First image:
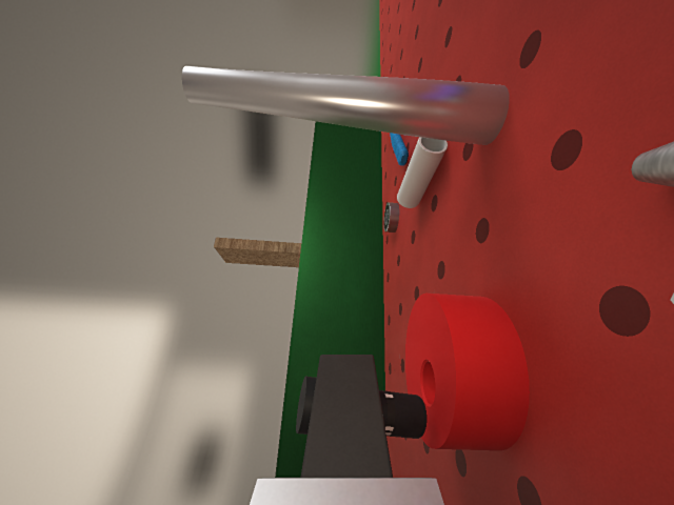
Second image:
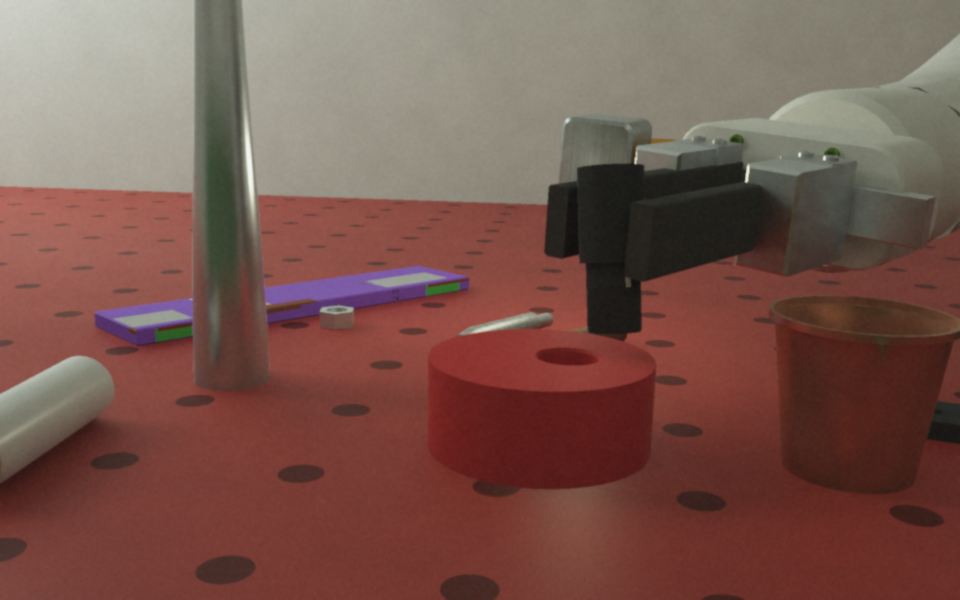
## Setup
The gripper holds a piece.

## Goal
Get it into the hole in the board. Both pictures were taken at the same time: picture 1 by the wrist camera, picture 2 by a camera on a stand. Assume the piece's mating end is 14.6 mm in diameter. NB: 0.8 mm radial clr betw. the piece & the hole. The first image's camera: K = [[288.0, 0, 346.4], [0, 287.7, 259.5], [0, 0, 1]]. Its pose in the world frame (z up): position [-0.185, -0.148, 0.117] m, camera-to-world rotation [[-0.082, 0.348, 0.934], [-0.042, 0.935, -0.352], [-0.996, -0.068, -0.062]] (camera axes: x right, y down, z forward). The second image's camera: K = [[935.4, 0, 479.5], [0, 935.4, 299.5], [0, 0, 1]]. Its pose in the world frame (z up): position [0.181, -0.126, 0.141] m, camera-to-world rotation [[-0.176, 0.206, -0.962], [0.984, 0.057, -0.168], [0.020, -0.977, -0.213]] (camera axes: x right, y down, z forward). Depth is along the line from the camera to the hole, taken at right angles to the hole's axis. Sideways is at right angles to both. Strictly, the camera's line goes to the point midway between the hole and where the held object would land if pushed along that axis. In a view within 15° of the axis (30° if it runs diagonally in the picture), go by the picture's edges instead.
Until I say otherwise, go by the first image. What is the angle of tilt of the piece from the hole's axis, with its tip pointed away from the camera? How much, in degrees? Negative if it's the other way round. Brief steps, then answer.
If it were straight, the piece would be seen about 73° from end-on
It's seen about 63° from end-on
Its rear end leans 73 - 63 = 10° towards the camera, so its tip points away from the camera
Answer: 10

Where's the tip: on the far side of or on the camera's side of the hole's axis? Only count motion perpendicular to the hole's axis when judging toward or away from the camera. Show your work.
The first image: tip at x=417, y=416, hole at x=427, y=382
The second image: tip at x=614, y=331, hole at x=568, y=356
Let g be the gap along the axis, d the offset away from the first image's camera, and s the offset downward in the first image
s ≈ 12.1 mm
In the first image it looks 4.2 mm out along the axis: 0.94 g + 0.33 d - 0.02 s = 4.2
In the second image it looks 7.1 mm out along the axis: 0.96 g - 0.27 d = 7.1
Solving: g = 6.2 mm, d = -4.2 mm
Answer: camera's side

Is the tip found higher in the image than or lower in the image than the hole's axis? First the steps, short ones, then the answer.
Tip at x=417, y=416, hole at x=427, y=382
Gap along the axis ≈ 6.1 mm
Pushed straight in, it lands at x=433, y=416
Its miss has a component of 34.3 px down in the image
Scale that way ≈ 2.83 px/mm
Offset = 34.3 / 2.83 = 12.1 mm
Answer: lower

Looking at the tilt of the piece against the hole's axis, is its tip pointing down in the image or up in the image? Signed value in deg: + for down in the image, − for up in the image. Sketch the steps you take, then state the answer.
Tip at x=417, y=416
30 mm back along its center line: x=340, y=407
If it were straight, that would be at x=338, y=413
The difference has a component of 6.3 px up in the image
At about 3.1 px/mm, that's 6.3 / 3.1 = 2.0 mm
Its rear end leans asin(2.0 / 30) = 4° that way, so its tip points down in the image
Answer: 4
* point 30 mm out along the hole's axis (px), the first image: x=354, y=379
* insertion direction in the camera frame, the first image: [1.00, 0.07, 0.06]
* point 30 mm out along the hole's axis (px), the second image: x=573, y=245
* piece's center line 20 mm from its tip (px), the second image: x=612, y=257
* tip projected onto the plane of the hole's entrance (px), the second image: x=613, y=353
